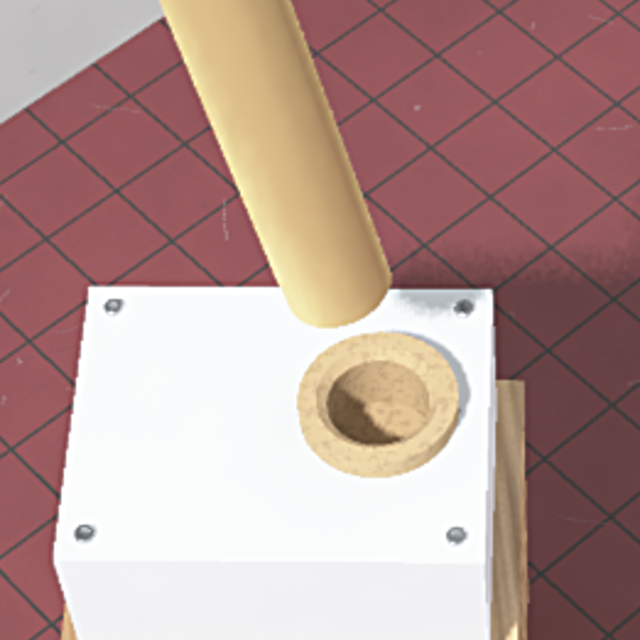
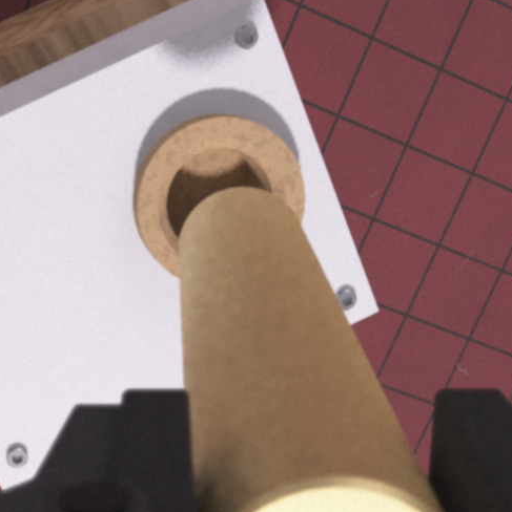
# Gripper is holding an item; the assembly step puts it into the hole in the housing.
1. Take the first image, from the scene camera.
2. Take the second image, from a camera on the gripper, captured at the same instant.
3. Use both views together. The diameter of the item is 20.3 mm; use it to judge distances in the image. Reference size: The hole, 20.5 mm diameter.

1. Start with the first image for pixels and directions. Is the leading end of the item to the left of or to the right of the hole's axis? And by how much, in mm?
5.0 mm left
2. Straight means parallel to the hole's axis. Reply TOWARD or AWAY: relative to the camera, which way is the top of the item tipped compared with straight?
AWAY
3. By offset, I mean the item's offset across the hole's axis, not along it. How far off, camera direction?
2.1 mm too far from the camera.
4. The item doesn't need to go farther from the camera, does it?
No, it doesn't.
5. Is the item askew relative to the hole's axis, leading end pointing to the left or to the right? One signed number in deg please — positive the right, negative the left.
10
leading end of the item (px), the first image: [338, 287]
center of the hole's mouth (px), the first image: [377, 396]
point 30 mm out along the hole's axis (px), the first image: [367, 305]
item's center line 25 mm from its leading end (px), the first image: [303, 197]
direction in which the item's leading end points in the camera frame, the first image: [0.20, 0.60, 0.77]
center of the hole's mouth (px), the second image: [222, 204]
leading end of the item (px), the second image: [241, 250]
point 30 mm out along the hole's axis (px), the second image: [268, 238]
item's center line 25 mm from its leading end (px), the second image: [252, 292]
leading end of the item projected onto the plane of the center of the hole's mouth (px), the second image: [194, 210]
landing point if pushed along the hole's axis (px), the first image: [351, 390]
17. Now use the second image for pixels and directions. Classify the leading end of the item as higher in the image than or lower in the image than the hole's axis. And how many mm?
0.8 mm lower
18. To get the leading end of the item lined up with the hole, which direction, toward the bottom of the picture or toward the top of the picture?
up
